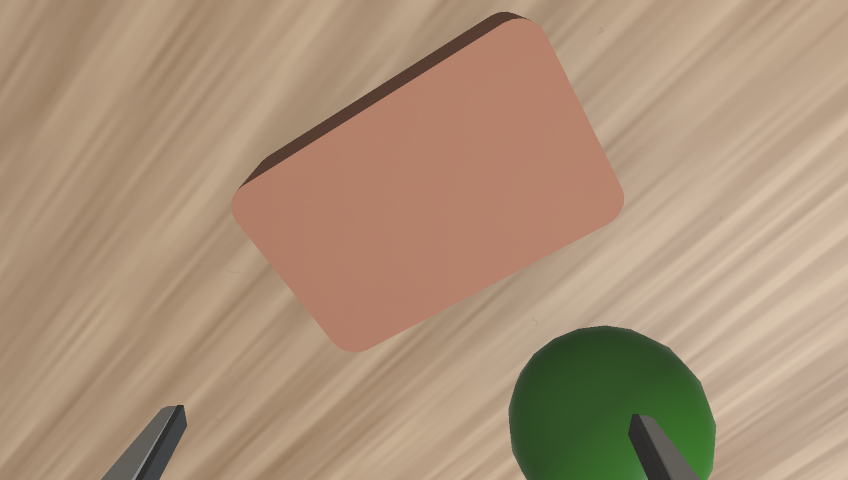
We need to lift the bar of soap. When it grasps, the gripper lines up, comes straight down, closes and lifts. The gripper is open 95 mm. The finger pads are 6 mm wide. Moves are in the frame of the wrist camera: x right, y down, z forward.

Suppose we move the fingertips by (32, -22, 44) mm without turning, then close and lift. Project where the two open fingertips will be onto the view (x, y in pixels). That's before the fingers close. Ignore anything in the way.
(357, 291) and (686, 299)

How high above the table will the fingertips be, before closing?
13 mm

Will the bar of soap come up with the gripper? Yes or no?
No

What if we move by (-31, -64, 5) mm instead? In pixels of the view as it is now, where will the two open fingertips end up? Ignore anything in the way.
(55, 117) and (483, 130)

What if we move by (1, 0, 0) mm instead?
(189, 414) and (633, 423)

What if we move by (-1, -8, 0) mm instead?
(180, 377) and (623, 387)
